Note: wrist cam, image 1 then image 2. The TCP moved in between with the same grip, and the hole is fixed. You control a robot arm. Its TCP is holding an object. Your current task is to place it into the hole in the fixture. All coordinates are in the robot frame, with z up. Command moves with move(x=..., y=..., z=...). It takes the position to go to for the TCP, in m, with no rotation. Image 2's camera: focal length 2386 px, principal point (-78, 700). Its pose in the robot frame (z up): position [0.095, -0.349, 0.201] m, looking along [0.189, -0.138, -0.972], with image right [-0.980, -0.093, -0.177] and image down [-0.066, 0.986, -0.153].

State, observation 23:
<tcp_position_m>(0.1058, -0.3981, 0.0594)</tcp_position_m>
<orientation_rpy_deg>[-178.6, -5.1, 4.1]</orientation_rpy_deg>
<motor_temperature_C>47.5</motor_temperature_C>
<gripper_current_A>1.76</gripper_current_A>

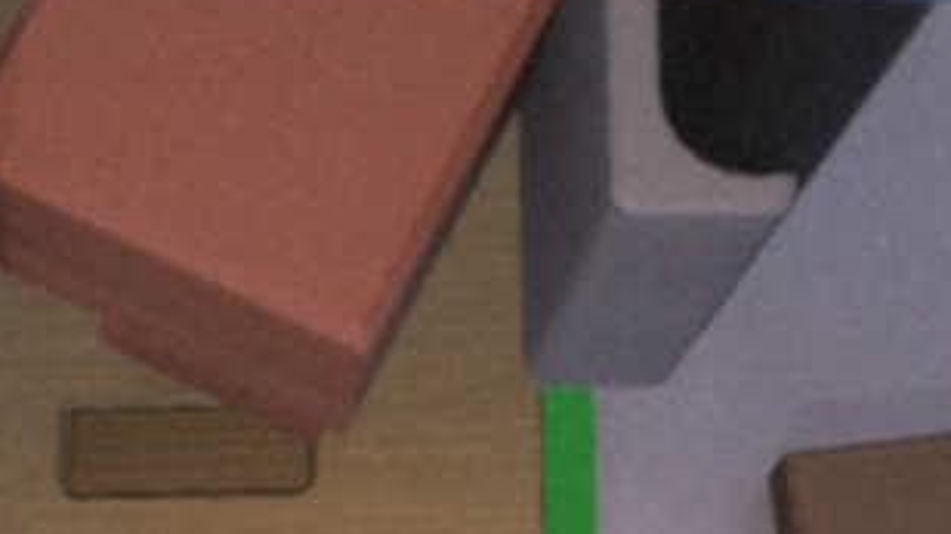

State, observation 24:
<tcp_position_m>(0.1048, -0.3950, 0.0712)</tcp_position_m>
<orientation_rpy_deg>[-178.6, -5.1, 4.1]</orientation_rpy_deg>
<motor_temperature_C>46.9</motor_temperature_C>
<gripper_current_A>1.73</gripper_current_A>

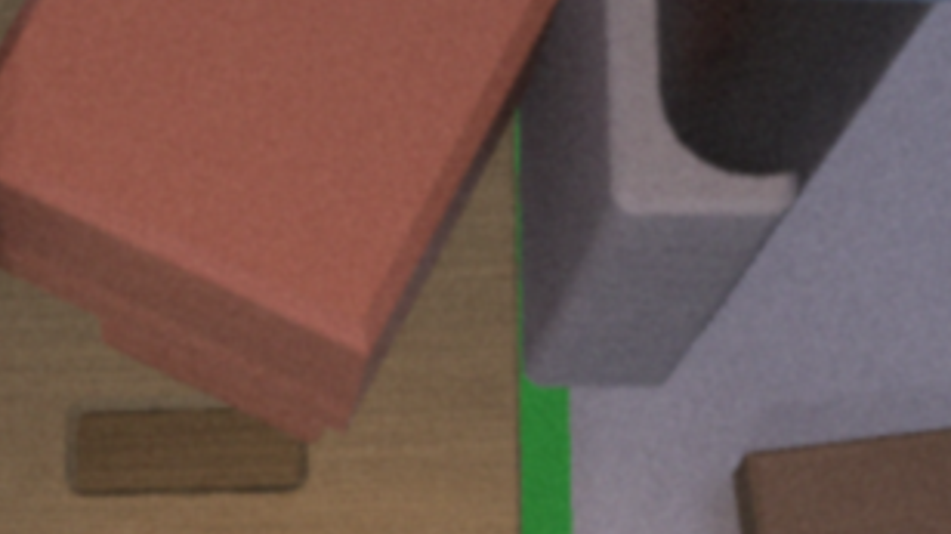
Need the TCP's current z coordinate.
0.0712
